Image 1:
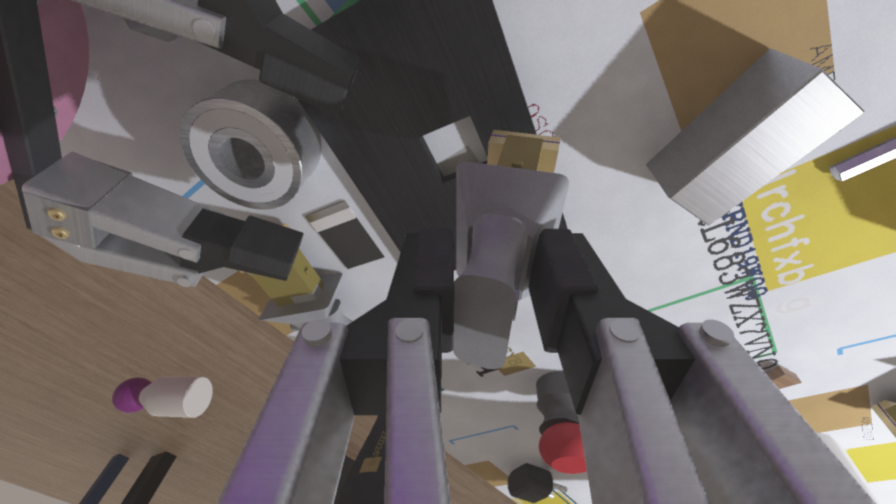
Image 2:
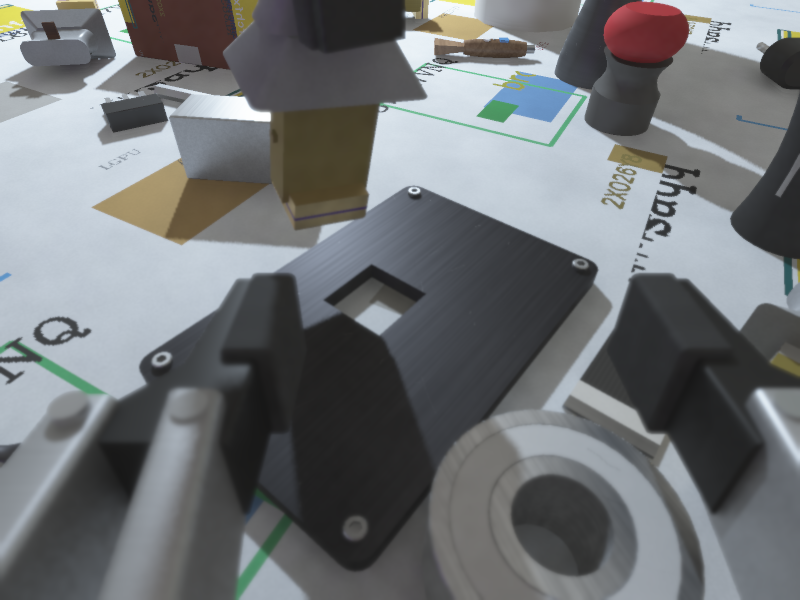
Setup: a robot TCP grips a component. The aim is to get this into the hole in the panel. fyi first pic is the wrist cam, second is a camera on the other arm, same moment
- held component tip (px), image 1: (522, 161)
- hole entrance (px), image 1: (455, 151)
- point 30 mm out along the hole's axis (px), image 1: (449, 190)
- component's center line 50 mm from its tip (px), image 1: (496, 265)
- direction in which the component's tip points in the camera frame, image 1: [0.27, -0.68, 0.69]
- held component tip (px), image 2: (317, 201)
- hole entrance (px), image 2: (375, 296)
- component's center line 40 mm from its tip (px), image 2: (327, 67)
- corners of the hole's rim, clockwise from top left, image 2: (322, 300), (371, 263), (426, 293), (379, 335)
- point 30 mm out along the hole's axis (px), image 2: (373, 210)
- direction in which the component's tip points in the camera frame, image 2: [-0.18, 0.62, 0.76]
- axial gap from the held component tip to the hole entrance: 20 mm
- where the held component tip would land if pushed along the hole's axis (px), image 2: (323, 256)
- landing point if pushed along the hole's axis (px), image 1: (519, 136)
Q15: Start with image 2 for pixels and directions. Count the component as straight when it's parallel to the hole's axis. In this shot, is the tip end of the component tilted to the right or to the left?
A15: It's tilted to the left.
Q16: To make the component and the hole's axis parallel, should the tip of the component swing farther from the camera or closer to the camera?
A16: closer
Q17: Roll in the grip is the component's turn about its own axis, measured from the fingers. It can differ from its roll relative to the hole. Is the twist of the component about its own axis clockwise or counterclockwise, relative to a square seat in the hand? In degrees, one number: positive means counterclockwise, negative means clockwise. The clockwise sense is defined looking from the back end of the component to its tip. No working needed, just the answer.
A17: +1
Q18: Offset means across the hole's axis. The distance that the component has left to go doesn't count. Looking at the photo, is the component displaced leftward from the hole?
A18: Yes
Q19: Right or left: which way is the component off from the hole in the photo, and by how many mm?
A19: Left, 15 mm
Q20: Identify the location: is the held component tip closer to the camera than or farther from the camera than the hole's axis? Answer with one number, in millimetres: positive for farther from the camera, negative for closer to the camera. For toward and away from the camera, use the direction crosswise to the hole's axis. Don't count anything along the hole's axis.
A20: +20
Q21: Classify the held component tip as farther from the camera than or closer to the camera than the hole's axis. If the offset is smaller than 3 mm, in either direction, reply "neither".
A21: farther
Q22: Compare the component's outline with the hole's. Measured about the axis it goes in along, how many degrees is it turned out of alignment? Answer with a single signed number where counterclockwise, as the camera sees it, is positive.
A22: -25 degrees
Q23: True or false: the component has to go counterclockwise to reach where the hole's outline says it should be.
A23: True.
